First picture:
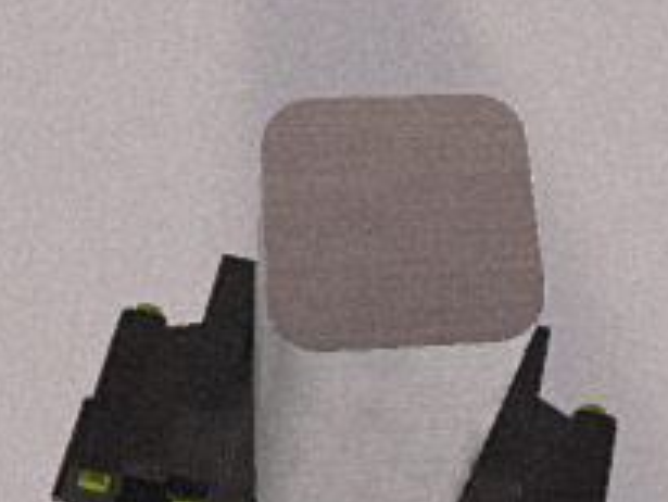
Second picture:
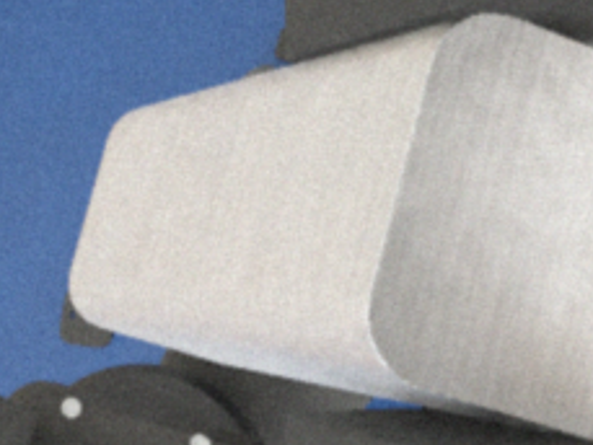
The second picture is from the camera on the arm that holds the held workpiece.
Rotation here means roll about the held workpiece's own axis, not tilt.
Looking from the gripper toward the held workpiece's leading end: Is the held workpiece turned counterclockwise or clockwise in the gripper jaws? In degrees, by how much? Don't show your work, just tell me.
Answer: 17° clockwise
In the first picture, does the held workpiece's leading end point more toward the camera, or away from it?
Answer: toward
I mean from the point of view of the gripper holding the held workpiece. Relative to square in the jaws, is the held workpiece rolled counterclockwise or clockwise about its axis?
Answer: clockwise
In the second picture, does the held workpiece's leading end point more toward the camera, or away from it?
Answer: away
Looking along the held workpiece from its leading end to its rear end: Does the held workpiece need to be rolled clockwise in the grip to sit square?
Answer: yes
